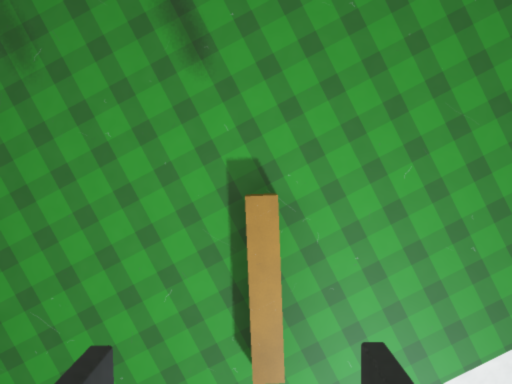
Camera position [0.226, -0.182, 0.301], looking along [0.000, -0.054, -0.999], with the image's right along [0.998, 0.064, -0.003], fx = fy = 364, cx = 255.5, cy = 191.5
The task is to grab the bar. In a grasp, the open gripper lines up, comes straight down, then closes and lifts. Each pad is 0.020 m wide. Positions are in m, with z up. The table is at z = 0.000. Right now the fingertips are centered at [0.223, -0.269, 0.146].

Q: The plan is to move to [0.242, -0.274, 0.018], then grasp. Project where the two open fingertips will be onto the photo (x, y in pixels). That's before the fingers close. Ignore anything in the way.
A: [200, 290] and [337, 288]

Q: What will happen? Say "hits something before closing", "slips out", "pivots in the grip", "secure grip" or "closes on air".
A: secure grip

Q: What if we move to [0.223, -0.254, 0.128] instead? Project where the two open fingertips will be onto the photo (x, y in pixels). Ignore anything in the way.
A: [129, 322] and [352, 319]

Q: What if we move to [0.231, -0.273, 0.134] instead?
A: [140, 367] and [370, 365]

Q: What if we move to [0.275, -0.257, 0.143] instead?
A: [234, 348] and [478, 345]
